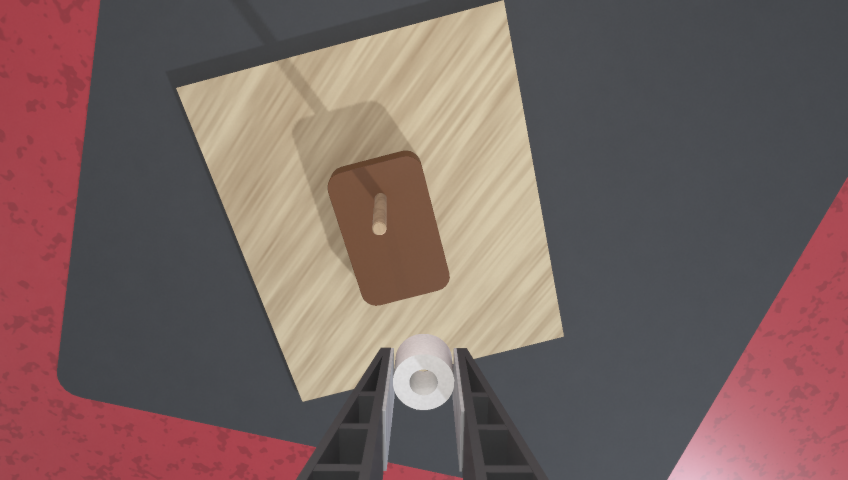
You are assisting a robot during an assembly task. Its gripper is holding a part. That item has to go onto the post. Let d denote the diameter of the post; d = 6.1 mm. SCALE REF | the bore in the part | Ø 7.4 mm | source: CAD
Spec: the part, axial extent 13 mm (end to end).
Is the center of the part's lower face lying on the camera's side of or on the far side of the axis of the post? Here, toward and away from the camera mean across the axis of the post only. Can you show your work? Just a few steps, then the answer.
Leading end at (423, 359), post at (379, 228)
Gap along the axis ≈ 85.6 mm
Pushed straight on, it lands at (411, 248)
Its miss has a component of 21.2 px away from the camera
Scale that way ≈ 2.2 px/mm
Offset = 21.2 / 2.2 = 9.6 mm
So: Far side
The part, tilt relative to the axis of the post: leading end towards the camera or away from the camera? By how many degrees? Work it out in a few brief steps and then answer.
Leading end at (423, 359)
10 mm back along its center line: (423, 376)
If it were straight, that would be at (426, 380)
The difference has a component of 3.6 px towards the camera
At about 3.21 px/mm, that's 3.6 / 3.21 = 1.1 mm
Its rear end leans asin(1.1 / 10) = 6° that way, so its leading end points away from the camera
So: Away, 6°
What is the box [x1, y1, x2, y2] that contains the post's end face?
[373, 223, 385, 234]
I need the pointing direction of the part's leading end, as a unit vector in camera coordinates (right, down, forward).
[0.00, -0.24, 0.97]
